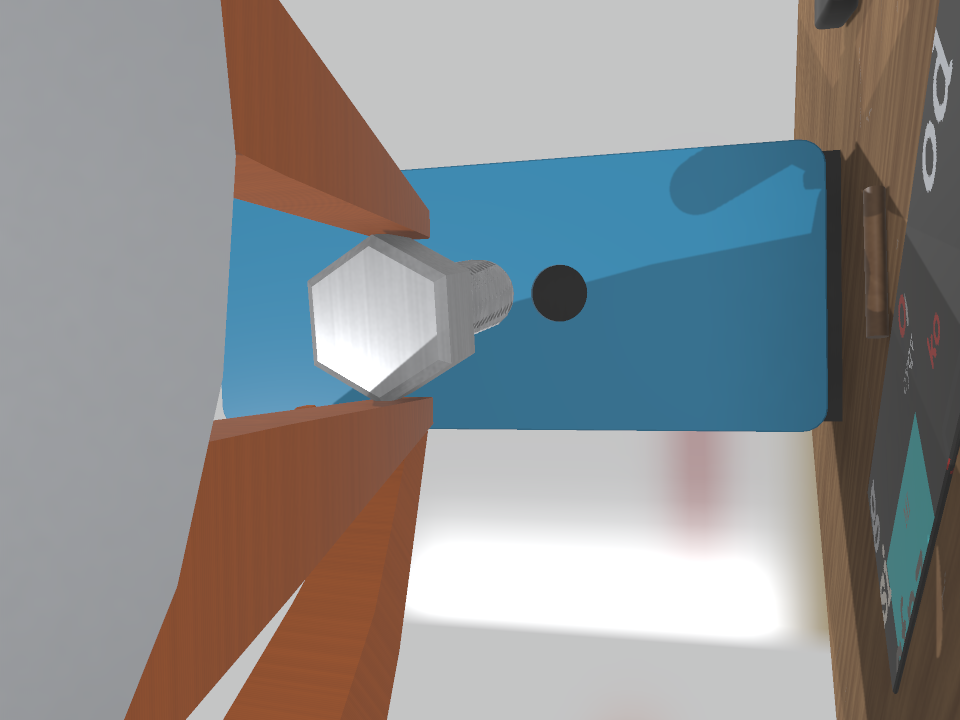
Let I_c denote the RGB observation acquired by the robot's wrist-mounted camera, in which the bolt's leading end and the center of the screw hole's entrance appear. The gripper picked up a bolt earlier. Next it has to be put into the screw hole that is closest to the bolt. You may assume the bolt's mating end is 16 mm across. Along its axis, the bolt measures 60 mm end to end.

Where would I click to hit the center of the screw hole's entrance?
x=558, y=293
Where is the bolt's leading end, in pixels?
x=481, y=293
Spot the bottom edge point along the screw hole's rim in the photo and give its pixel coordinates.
x=558, y=321
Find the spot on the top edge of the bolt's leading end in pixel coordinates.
x=480, y=261
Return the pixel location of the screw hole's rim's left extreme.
x=531, y=293
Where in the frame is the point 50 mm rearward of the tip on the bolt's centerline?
x=397, y=316
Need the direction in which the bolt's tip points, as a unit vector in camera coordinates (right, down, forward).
[0.30, -0.15, 0.94]
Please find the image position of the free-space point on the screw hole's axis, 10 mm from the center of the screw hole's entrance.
x=552, y=293
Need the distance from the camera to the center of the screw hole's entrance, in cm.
27.0 cm
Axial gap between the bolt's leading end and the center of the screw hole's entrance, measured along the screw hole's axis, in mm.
Hard to tell when looking along the axis: probably 61 to 89 mm. A look from the side would settle it.
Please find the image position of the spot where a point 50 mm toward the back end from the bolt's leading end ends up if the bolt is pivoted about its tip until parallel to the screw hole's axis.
x=402, y=292
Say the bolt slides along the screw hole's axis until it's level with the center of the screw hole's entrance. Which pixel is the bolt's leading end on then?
x=543, y=295
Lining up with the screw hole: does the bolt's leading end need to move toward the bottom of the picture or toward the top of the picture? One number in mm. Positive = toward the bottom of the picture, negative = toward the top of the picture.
-0.5
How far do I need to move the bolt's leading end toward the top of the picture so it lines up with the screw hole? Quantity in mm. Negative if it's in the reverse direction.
0.5
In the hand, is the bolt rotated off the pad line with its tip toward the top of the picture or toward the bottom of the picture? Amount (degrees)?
Up, 8°
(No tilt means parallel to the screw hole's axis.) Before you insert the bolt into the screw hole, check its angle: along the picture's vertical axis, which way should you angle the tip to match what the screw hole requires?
Down
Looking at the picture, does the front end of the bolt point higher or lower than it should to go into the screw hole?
higher
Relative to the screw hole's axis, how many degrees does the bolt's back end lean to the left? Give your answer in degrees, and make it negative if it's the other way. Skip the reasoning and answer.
1
